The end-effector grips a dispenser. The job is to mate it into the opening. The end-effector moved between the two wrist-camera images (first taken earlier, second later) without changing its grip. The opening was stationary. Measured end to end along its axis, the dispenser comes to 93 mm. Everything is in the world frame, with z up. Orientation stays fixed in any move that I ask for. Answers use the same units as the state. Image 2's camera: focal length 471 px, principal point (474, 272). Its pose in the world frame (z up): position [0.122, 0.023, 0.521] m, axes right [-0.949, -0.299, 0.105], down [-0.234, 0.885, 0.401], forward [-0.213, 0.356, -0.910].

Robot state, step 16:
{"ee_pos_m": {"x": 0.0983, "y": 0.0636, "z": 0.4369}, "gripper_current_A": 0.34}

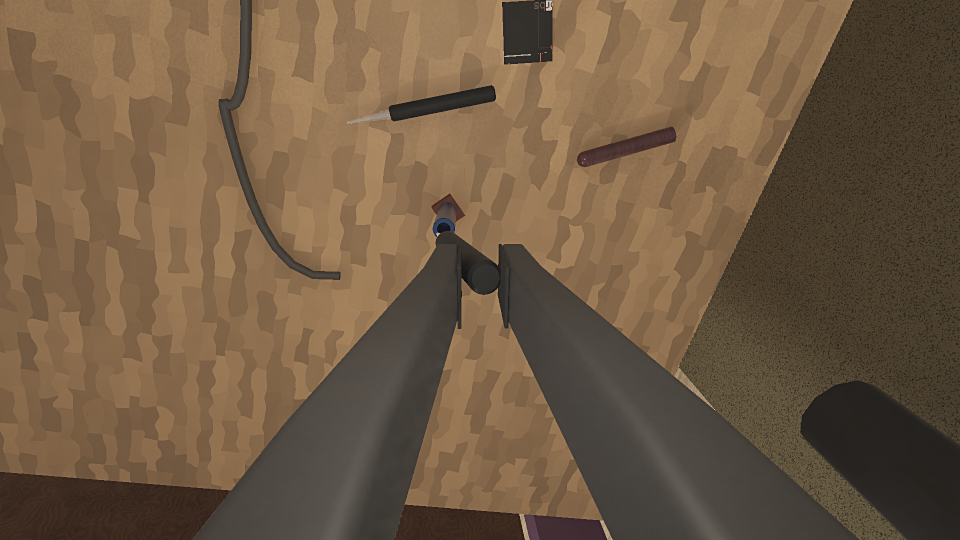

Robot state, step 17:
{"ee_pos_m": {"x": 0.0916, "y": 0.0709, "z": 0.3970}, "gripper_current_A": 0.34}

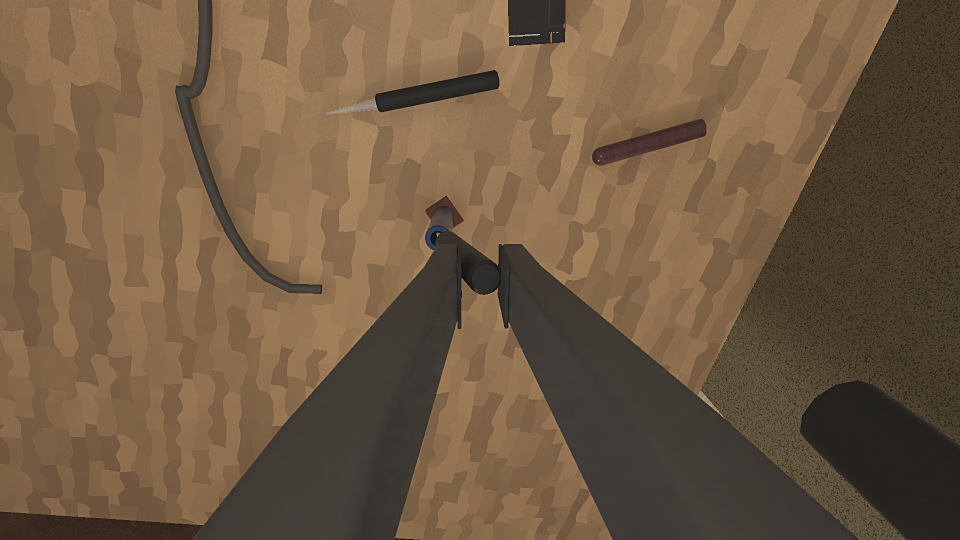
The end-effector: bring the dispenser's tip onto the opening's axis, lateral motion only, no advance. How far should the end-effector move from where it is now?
{"x": -0.0008, "y": 0.0024, "z": 0.0003}
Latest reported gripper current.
0.34 A
